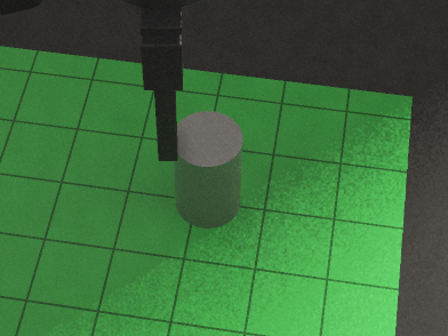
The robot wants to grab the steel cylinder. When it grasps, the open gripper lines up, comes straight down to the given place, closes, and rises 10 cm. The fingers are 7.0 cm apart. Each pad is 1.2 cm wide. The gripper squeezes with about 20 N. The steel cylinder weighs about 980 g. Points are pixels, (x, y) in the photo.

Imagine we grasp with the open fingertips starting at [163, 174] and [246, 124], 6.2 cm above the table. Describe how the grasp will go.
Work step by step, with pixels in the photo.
Way in: clear.
The fingers overlap it by 1.2 cm from their tips.
Width at the pads: 4.6 cm
Once gripped, the pads press on it head-on.
Weight: about 980 g
Center of mass: [207, 170], 0.1 cm horizontally from the middle of where it's gripped
The pads can hold that.
Answer: It's held firmly, and lifts cleanly.
